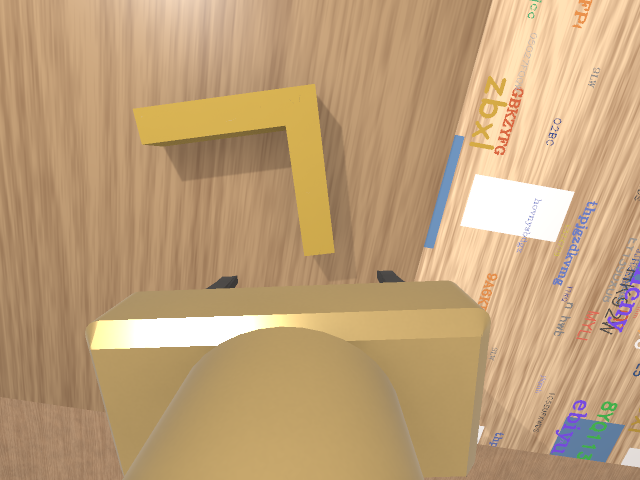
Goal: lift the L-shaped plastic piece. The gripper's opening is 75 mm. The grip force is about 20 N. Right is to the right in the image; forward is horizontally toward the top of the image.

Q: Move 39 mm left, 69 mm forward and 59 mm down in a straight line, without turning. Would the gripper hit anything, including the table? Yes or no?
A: Yes
